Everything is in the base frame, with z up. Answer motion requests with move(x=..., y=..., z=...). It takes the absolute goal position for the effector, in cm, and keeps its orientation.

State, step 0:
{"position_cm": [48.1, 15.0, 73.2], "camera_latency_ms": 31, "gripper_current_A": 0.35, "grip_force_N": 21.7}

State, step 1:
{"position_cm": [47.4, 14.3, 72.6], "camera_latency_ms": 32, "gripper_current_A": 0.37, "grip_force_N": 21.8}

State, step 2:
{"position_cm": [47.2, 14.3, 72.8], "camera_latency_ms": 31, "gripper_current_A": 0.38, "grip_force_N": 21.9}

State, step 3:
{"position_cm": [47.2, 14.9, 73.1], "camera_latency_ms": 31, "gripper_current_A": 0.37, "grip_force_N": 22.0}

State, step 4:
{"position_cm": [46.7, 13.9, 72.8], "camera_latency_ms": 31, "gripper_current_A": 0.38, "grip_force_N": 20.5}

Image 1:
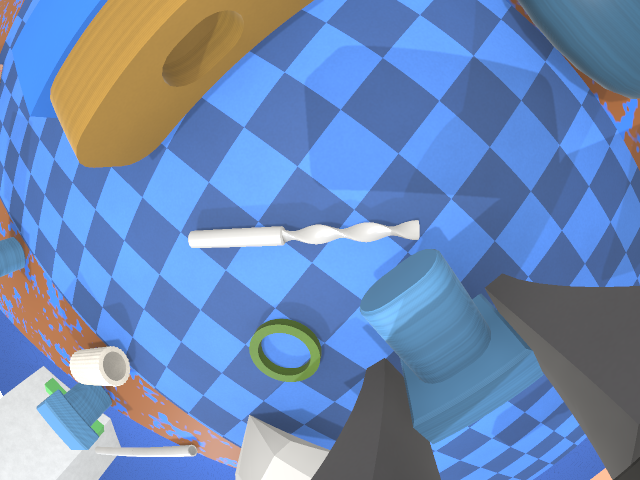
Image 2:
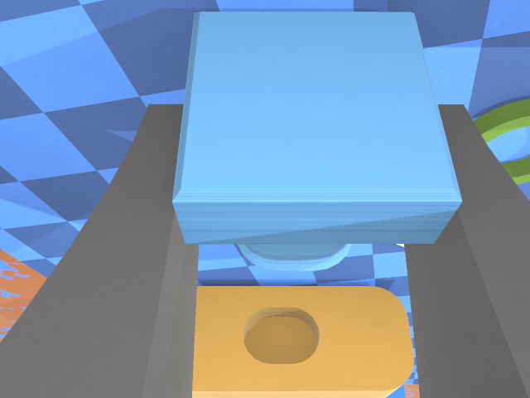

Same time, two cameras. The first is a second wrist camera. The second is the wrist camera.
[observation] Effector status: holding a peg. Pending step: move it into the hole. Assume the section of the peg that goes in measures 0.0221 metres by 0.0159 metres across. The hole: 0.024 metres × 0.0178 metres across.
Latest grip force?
20.5 N
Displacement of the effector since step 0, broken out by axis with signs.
[-1.4, -1.1, -0.4]
